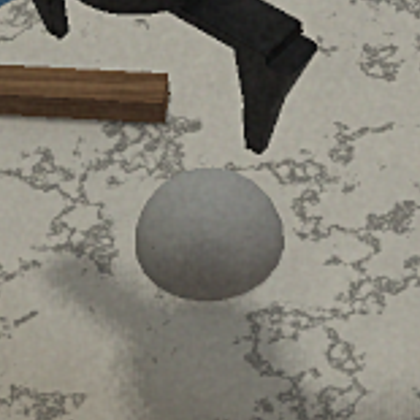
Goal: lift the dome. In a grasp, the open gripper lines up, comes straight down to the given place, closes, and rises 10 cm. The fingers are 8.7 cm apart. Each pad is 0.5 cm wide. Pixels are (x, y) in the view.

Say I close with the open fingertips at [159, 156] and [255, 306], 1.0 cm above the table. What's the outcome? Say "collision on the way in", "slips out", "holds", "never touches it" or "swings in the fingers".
holds
